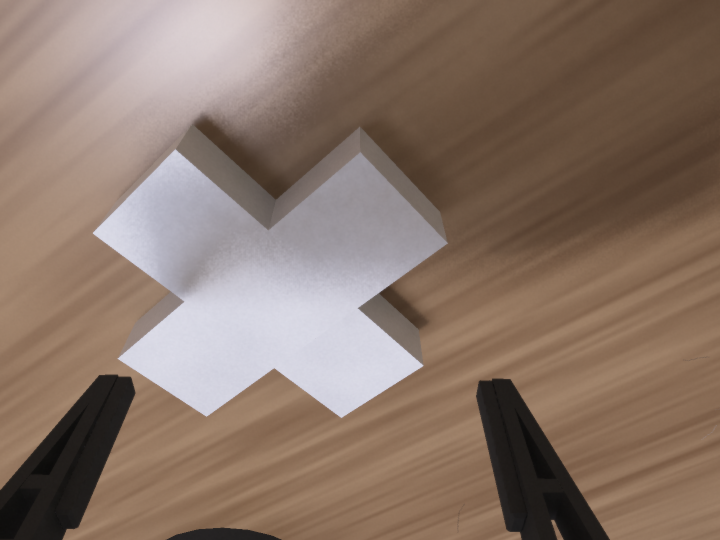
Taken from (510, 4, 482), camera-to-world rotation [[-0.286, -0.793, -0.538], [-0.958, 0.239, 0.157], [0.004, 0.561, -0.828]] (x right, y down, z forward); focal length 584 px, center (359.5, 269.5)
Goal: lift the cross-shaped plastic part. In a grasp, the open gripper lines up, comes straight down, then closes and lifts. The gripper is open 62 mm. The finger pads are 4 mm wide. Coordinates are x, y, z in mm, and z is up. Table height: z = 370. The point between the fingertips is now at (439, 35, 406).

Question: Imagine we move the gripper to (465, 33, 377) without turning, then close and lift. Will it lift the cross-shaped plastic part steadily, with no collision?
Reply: No

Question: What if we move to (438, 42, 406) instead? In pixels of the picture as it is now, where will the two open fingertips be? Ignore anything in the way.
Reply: (102, 395) and (439, 398)
